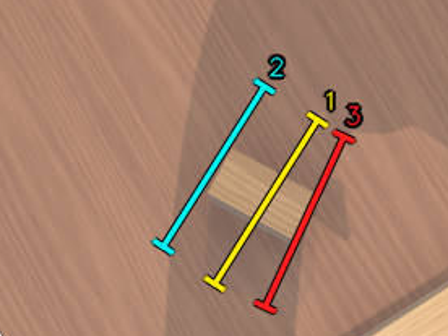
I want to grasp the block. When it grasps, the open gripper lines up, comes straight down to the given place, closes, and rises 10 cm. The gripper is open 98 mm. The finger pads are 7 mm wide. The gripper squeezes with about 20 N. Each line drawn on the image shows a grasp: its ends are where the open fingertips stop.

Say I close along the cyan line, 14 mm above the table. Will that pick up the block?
No
